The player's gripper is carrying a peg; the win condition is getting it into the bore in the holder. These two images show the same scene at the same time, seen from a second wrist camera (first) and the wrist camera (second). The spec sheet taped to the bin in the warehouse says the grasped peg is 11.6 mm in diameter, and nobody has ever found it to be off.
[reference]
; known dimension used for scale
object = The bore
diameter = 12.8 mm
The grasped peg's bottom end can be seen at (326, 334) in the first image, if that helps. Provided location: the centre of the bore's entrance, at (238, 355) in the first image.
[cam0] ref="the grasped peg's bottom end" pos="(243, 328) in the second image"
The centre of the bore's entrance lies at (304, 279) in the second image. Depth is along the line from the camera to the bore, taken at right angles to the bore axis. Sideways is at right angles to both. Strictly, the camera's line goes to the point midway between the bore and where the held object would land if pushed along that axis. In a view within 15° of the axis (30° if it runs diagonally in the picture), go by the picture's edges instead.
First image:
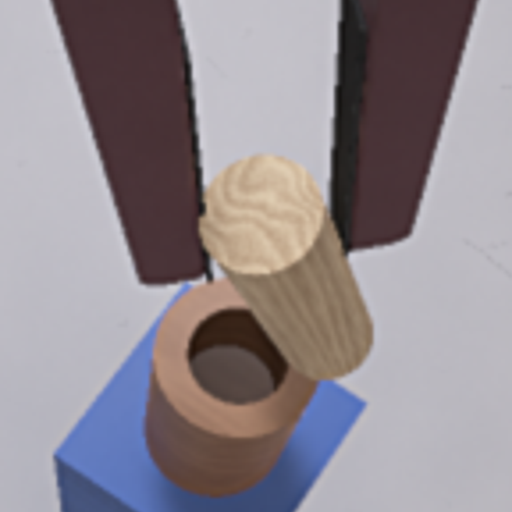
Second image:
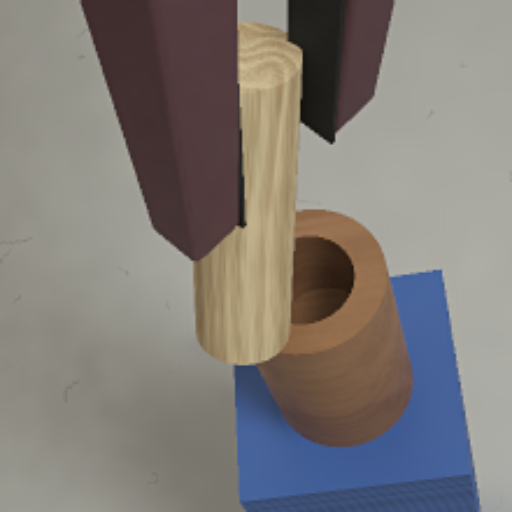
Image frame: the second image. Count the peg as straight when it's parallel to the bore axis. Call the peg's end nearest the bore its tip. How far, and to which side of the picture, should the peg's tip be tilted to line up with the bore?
17° to the right
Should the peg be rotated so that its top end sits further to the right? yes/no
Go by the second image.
no
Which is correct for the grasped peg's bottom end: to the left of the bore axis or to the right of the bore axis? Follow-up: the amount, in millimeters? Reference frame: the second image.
9.6 mm left
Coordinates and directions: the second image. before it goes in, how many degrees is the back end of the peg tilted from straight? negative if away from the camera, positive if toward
-10°
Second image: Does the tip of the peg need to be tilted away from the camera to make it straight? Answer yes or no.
yes
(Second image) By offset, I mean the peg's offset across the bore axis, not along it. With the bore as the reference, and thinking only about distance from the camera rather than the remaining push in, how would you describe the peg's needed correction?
Further from the camera
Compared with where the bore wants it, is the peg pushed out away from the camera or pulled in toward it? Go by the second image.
Pulled in
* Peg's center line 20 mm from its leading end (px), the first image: (298, 283)
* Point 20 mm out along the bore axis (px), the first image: (259, 294)
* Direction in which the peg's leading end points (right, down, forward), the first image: [0.18, 0.23, 0.95]
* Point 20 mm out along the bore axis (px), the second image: (272, 194)
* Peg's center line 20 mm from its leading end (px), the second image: (243, 208)
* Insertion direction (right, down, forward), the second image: [0.20, 0.46, 0.87]
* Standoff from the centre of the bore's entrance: 3.3 mm
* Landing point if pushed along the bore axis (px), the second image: (248, 340)
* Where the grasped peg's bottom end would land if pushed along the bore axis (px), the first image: (322, 343)
